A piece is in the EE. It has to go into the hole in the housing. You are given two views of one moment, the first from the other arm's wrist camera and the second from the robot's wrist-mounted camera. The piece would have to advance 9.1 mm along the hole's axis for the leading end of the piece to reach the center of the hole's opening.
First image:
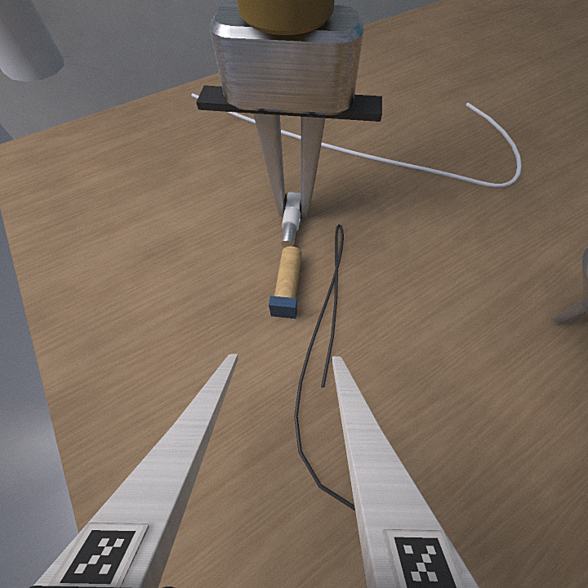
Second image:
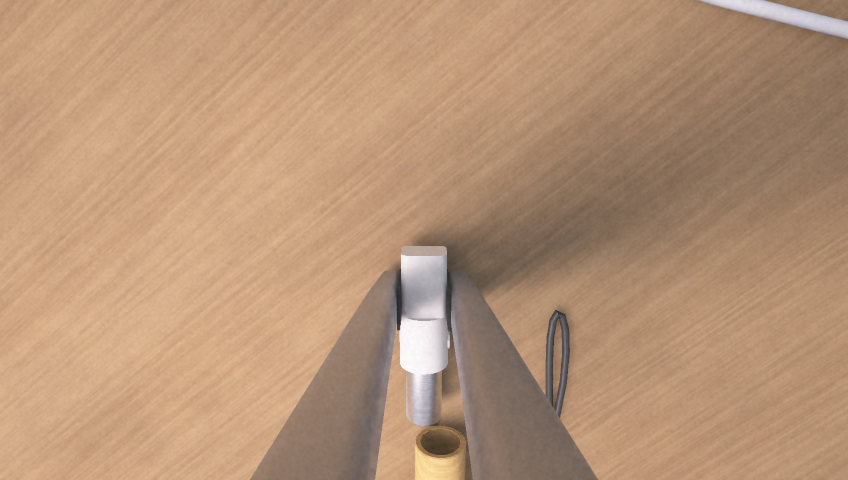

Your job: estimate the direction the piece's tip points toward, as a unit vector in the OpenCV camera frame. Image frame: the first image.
[-0.12, 0.88, -0.47]

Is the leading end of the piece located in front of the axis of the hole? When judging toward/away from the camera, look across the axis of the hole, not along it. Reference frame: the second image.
No

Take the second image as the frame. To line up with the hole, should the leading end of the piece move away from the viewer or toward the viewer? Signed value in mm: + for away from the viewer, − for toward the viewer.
-1.2

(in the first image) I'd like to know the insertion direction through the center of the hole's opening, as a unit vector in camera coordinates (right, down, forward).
[-0.12, 0.88, -0.47]

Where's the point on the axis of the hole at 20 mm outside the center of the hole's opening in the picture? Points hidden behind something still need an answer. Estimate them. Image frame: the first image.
(294, 234)

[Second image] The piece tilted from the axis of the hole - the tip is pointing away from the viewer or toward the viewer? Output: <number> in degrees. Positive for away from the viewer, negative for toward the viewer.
0

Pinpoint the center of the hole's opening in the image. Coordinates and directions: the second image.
(440, 441)

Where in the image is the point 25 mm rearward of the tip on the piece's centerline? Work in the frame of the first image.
(290, 223)

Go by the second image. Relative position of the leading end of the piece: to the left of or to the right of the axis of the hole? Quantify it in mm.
5.7 mm left

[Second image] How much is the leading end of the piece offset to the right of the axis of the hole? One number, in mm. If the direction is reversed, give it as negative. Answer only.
-5.7

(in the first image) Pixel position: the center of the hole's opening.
(292, 252)

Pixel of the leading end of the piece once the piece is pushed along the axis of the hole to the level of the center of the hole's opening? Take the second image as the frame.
(423, 438)

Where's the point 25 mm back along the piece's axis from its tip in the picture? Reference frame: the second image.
(423, 349)

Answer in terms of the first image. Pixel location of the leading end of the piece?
(287, 244)

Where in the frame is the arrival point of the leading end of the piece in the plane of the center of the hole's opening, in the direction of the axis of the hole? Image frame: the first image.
(285, 252)

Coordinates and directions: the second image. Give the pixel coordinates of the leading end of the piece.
(423, 415)

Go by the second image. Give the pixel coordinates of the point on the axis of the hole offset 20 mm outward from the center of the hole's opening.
(440, 389)
